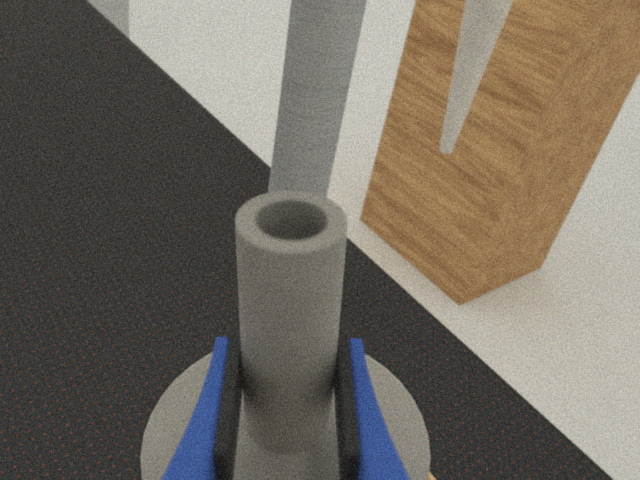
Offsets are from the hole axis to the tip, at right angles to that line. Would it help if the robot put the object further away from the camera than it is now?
No
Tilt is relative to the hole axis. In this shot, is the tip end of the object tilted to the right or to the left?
It's tilted to the left.
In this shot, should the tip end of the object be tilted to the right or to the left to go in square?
It should be tilted to the right.
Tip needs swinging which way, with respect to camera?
Toward the camera.
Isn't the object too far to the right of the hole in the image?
Yes
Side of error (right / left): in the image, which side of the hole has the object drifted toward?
Right
